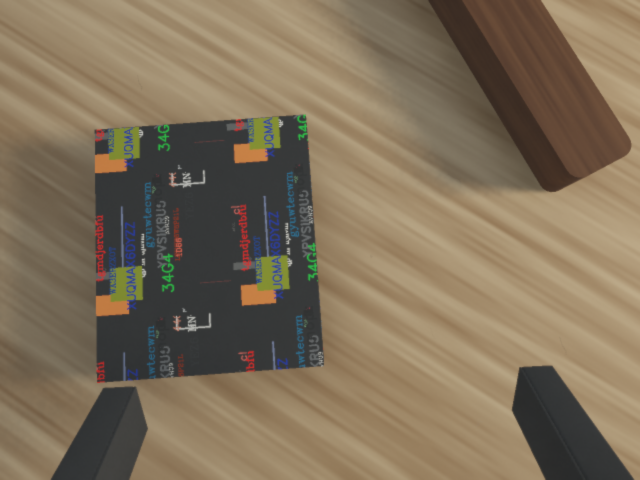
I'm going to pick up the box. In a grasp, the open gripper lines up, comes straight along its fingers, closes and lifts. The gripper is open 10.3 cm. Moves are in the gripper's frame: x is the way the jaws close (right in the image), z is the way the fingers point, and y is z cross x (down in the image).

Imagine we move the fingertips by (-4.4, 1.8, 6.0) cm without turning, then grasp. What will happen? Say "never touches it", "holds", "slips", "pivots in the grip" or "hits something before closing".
holds

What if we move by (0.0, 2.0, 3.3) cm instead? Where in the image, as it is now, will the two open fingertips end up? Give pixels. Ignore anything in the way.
(182, 378) and (472, 364)
